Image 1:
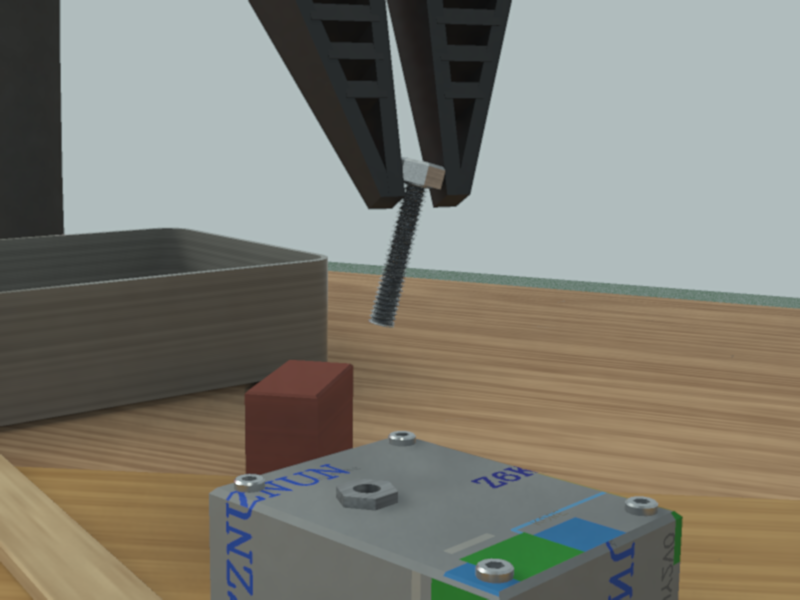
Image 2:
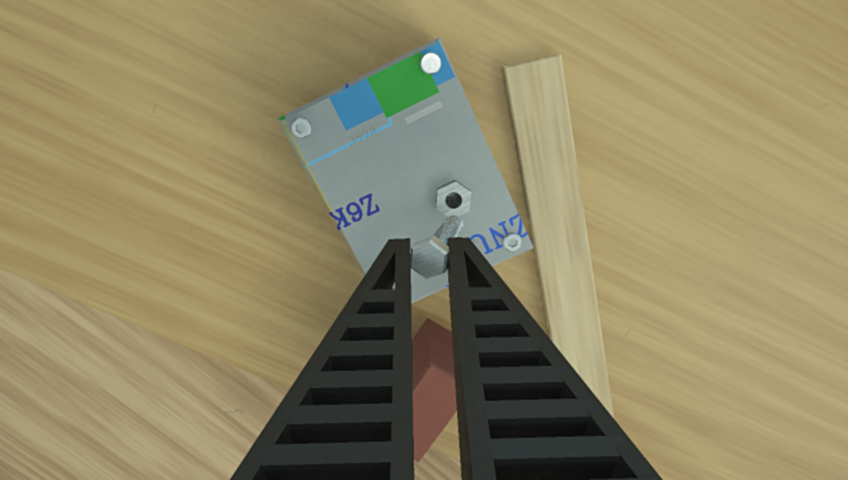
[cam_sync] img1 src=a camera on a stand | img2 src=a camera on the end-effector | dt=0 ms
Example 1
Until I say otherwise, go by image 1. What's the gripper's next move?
Swing the gripped bolt's tail end 14 degrees left and 5 degrees to the near side, pivoting on its leading end. Move the gripped bolt 2.3 mm left. Then push it straight in.
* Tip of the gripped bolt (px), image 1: (381, 324)
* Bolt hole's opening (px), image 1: (366, 488)
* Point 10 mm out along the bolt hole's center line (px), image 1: (367, 436)
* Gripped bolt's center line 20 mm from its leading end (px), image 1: (408, 218)
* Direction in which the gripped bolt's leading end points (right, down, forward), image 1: [-0.25, 0.97, 0.08]
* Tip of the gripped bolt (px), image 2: (453, 224)
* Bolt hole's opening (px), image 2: (453, 200)
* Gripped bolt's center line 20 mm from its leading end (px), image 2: (437, 246)
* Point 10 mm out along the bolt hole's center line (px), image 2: (456, 208)
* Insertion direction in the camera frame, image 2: [-0.02, -0.29, 0.96]
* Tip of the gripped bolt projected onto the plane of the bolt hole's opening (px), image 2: (446, 197)
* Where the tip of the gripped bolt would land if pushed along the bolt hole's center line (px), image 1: (379, 488)
